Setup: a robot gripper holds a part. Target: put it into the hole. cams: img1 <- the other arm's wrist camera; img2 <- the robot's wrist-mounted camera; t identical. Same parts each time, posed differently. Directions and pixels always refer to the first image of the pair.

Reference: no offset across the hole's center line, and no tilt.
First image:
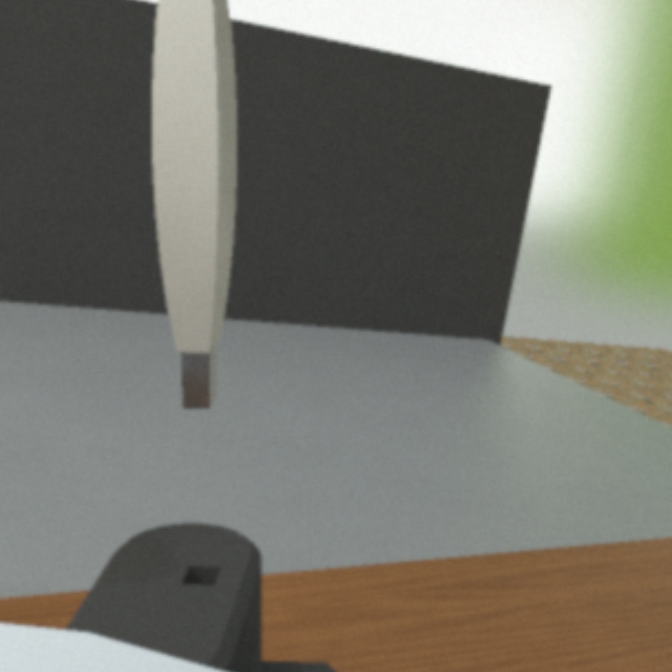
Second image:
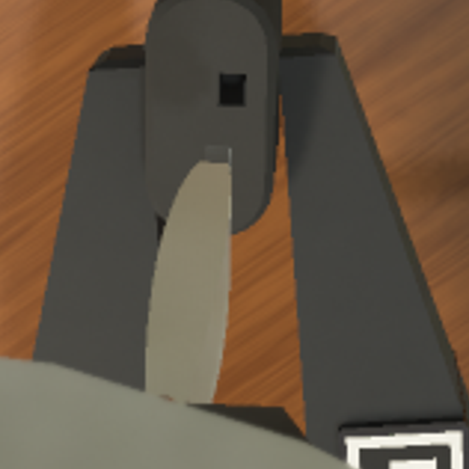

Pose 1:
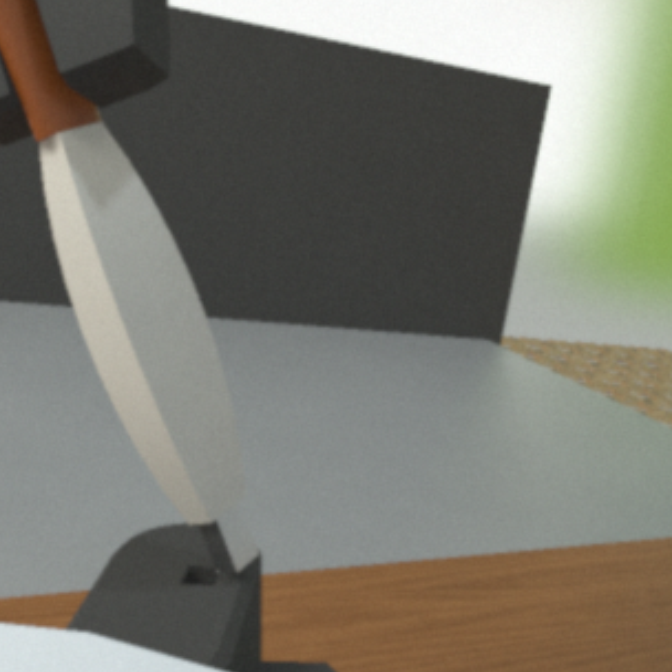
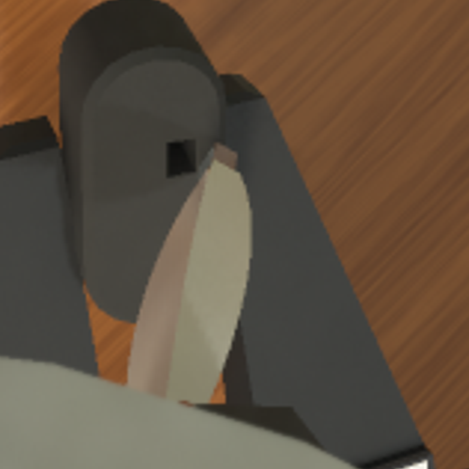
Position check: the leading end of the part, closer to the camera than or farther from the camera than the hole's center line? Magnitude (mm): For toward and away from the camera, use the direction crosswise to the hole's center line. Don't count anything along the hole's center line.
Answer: 0.8 mm closer

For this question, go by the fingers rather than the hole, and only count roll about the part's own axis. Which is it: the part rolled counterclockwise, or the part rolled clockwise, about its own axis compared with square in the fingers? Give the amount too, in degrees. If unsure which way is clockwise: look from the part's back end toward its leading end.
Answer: 30° clockwise

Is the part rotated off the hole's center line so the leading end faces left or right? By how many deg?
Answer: 20° right
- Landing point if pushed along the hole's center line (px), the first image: [238, 576]

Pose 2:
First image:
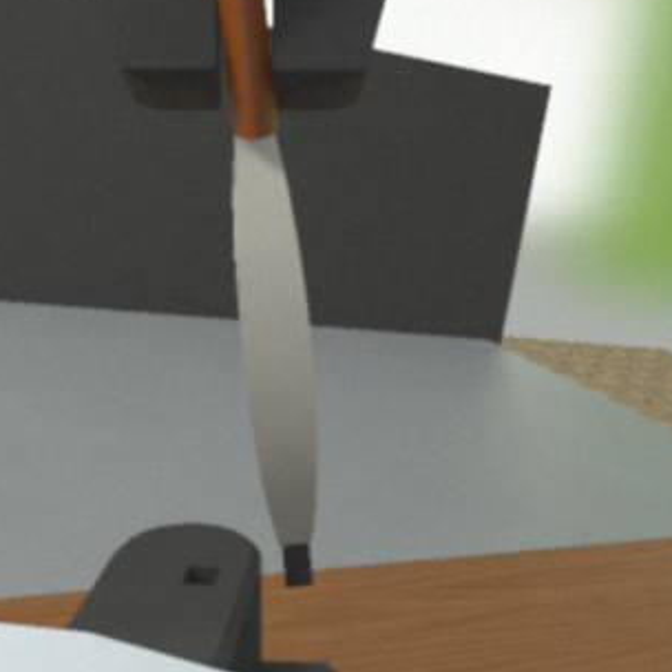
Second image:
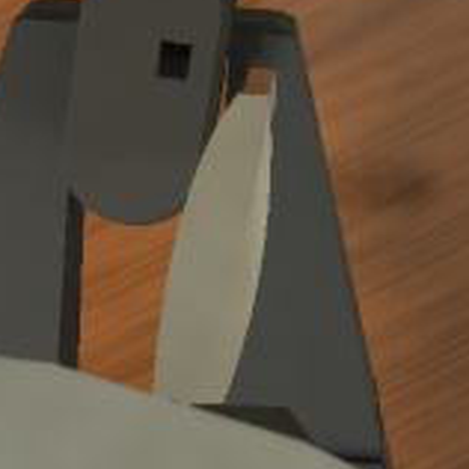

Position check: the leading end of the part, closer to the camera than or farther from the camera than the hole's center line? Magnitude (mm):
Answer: 2.0 mm closer

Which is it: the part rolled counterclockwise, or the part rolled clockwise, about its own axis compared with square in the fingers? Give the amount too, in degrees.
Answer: 3° counterclockwise

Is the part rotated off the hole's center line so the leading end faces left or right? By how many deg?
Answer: 5° right
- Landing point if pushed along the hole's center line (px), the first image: [298, 581]

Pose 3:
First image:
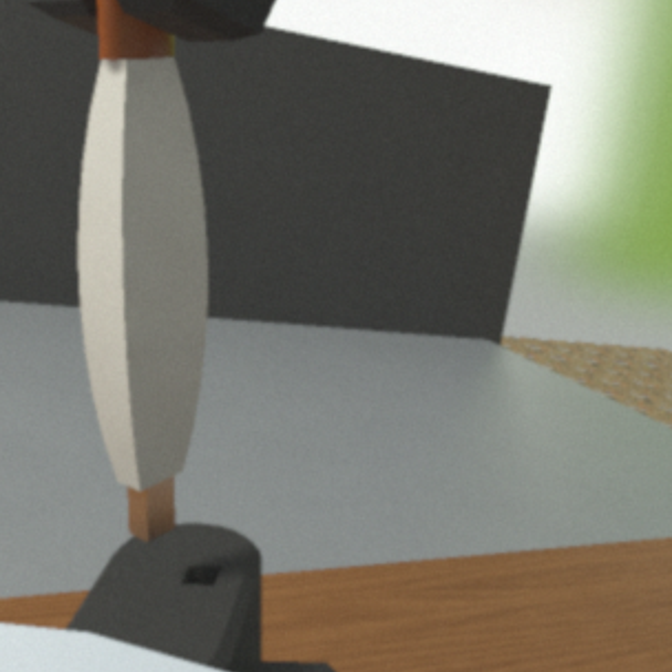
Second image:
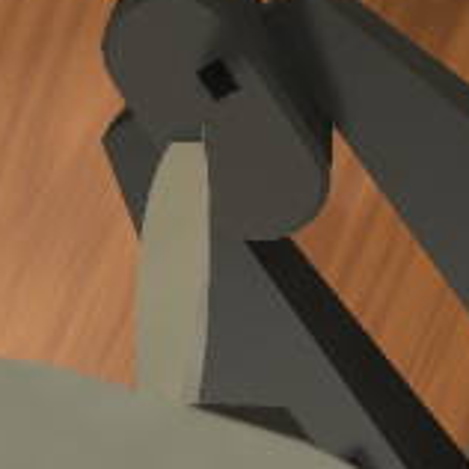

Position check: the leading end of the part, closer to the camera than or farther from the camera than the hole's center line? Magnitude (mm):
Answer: 1.3 mm closer

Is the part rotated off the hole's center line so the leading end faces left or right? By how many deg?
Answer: 0°
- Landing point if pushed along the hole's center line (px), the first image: [153, 583]

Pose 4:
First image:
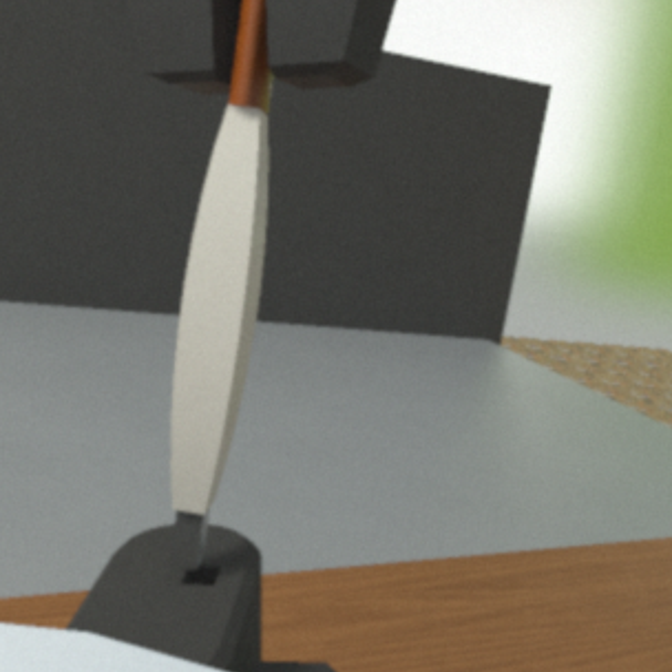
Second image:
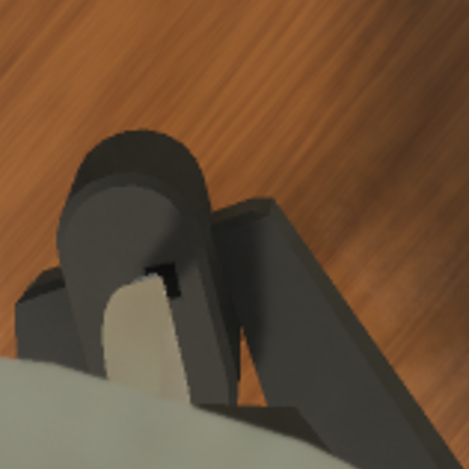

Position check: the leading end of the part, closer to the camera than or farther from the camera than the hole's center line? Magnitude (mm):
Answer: 0.2 mm farther

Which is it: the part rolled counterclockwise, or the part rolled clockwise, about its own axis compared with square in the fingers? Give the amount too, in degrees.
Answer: 15° counterclockwise

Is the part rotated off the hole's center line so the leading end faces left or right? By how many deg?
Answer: 8° left
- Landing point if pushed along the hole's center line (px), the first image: [186, 574]

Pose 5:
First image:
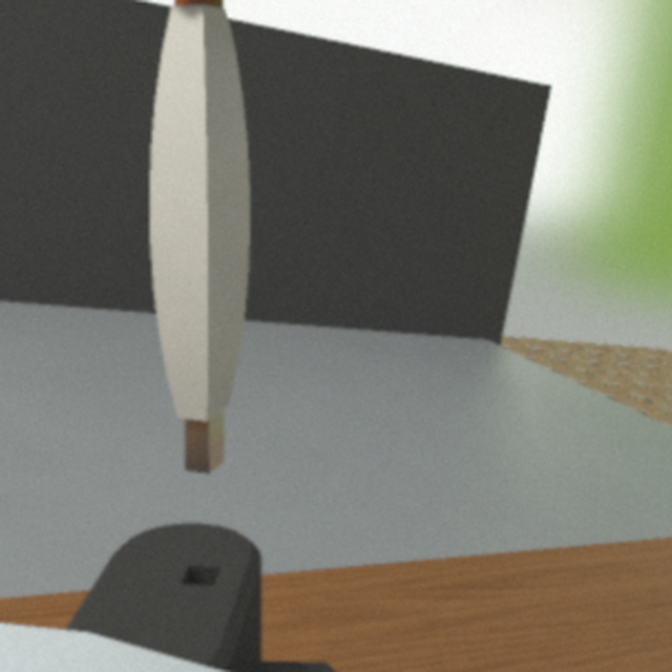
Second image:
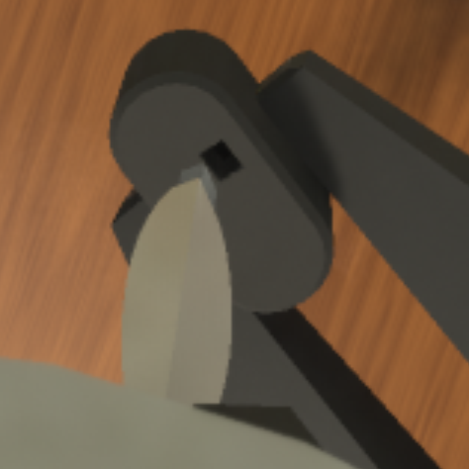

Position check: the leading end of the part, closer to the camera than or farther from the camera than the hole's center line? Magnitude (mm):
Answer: 3.1 mm farther

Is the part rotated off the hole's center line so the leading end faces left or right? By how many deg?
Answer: 0°
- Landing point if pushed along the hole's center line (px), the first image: [205, 560]
